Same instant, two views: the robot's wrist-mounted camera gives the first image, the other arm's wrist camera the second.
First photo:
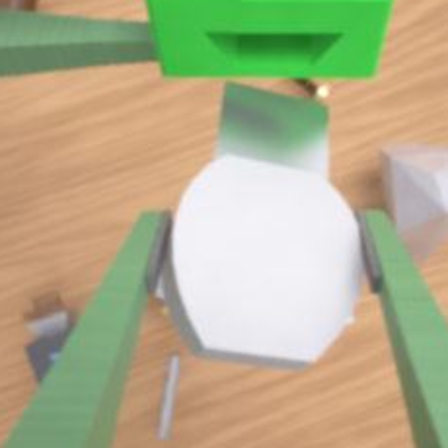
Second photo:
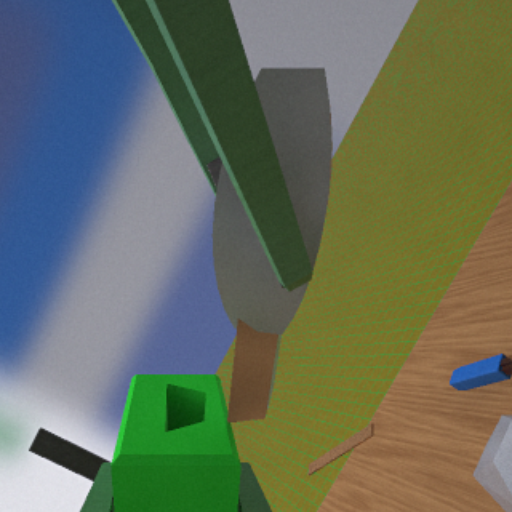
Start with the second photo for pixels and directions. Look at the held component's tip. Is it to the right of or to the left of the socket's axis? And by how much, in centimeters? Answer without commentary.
1.63 cm right
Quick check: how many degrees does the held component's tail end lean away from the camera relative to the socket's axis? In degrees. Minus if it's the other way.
-3
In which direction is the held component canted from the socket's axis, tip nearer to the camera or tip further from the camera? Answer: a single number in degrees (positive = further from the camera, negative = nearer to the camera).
3
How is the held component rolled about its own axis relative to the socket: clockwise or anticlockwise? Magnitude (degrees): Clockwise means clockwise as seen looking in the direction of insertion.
16° clockwise
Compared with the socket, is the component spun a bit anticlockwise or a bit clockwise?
clockwise
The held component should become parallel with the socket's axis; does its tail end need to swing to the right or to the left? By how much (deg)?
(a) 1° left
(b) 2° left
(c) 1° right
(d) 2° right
b
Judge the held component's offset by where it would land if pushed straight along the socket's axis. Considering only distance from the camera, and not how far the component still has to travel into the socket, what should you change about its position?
Move it closer to the camera
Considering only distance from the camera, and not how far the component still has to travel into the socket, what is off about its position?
It is too far from the camera
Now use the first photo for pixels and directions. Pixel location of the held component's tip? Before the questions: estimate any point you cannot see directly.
x=273, y=102
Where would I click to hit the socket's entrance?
x=273, y=50
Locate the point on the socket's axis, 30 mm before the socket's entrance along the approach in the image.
x=274, y=163
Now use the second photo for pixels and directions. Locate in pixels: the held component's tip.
x=252, y=402
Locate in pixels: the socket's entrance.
x=186, y=405
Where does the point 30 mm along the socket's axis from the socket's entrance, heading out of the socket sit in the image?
x=188, y=276
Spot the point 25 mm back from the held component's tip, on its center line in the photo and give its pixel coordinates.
x=267, y=298
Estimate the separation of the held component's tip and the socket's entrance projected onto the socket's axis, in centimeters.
0.07
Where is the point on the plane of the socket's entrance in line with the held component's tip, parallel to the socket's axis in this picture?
x=252, y=405
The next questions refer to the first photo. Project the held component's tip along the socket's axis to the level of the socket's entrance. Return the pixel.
x=273, y=99
